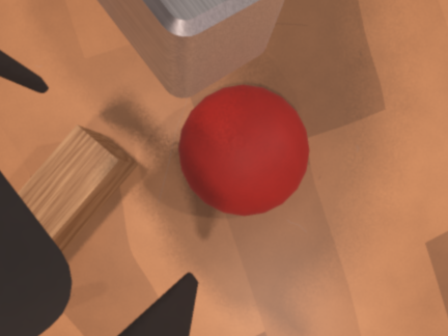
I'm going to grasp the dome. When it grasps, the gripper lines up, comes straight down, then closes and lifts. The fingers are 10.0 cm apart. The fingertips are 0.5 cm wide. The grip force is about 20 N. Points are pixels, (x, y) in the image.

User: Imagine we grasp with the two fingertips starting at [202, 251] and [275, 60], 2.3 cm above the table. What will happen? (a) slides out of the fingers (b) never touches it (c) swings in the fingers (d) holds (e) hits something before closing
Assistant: a
